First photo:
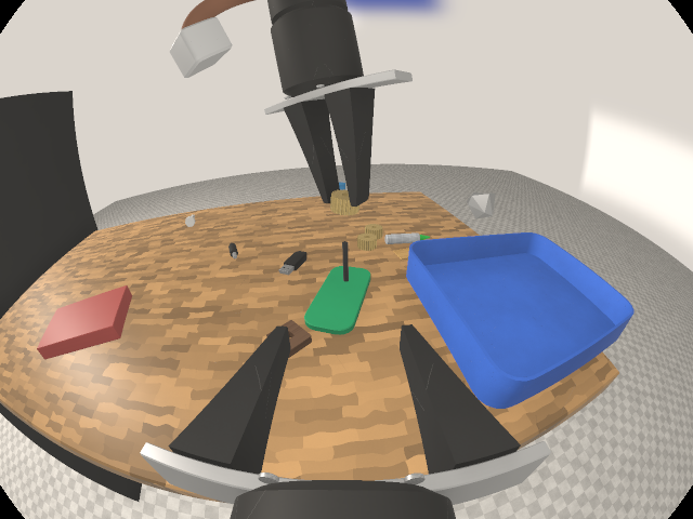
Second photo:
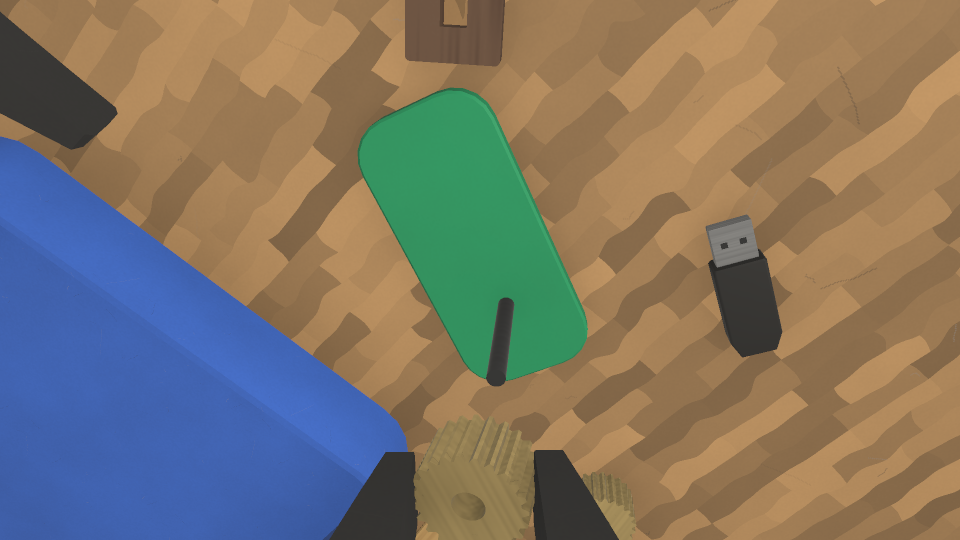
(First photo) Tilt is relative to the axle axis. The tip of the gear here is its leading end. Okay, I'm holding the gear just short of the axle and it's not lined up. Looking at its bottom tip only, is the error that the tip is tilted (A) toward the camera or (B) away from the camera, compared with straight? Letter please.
B
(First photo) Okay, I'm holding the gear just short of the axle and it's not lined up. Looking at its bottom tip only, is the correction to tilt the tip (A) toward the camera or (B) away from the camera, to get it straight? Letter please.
A
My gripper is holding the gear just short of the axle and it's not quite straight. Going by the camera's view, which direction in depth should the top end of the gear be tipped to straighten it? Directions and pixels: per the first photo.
Away from the camera
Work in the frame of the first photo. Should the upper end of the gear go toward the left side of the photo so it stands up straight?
Yes
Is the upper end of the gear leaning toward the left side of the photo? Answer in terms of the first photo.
No
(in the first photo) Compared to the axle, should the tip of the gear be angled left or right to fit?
Right.
